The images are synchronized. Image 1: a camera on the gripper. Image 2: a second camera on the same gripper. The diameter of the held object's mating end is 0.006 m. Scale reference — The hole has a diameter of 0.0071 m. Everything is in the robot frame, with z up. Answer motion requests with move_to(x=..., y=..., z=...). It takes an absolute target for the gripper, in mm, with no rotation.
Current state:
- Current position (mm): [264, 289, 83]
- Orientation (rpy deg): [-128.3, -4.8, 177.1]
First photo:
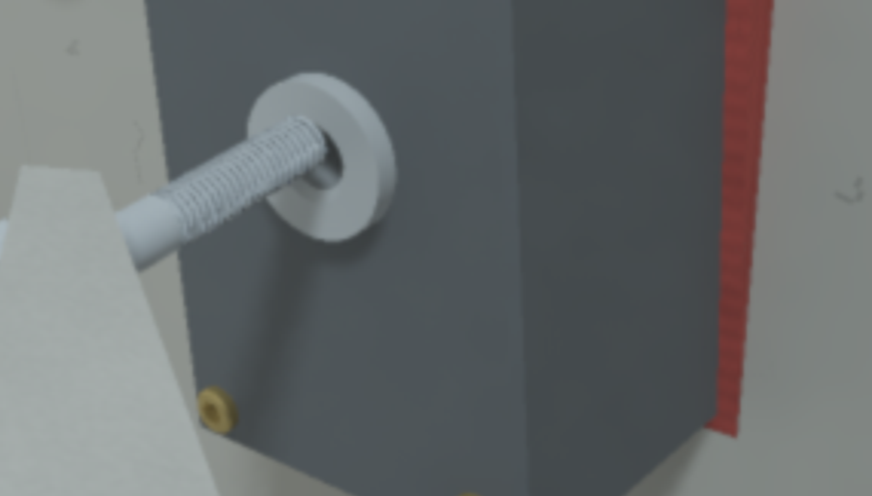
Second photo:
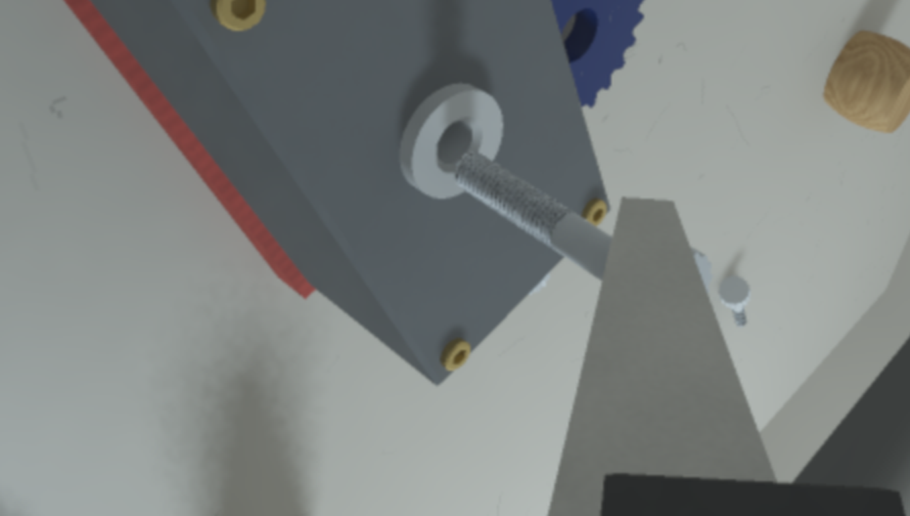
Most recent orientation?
[-128.3, -4.8, 177.1]
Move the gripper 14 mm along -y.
move_to(x=264, y=275, z=83)
